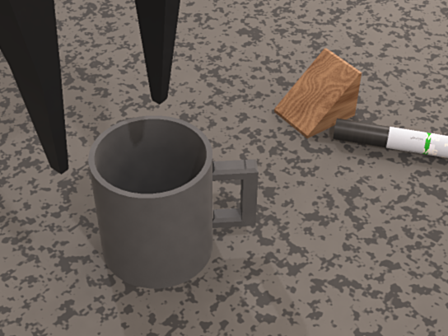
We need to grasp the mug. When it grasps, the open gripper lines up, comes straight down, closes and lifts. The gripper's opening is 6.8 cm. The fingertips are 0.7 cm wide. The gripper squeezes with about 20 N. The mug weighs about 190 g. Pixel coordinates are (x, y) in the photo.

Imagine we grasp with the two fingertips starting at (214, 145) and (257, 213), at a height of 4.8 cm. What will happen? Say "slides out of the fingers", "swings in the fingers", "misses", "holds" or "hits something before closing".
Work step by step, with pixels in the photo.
Way in: clear.
The fingers overlap it by 2.1 cm from their tips.
Width at the pads: 1.4 cm
Once gripped, the pads press on it head-on.
Weight: about 190 g
Center of mass: (164, 208), 5.0 cm horizontally from the middle of where it's gripped
The pads can hold that.
Answer: holds
